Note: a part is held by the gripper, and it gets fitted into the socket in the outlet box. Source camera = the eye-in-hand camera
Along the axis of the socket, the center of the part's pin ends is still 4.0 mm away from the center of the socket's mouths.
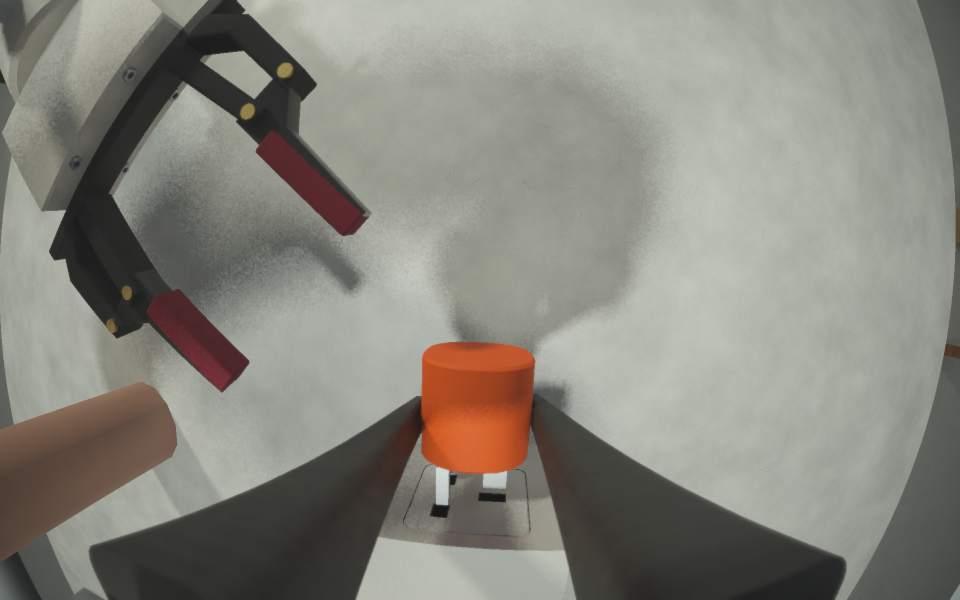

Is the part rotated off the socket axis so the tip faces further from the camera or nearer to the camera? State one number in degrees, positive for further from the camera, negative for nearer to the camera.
1

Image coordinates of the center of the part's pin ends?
(472, 485)

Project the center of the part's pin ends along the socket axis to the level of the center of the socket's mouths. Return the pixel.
(472, 495)

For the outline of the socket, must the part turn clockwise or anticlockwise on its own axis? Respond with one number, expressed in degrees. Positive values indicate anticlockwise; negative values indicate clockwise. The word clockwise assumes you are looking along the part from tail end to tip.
-2

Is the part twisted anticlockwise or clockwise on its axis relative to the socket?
anticlockwise

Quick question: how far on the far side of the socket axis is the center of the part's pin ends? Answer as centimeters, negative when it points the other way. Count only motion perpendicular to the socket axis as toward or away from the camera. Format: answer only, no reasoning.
0.08

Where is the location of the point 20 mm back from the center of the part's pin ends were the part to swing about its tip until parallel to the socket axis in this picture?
(474, 436)

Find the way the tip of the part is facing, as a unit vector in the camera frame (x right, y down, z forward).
[-0.05, 1.00, 0.07]

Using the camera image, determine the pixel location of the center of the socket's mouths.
(471, 496)
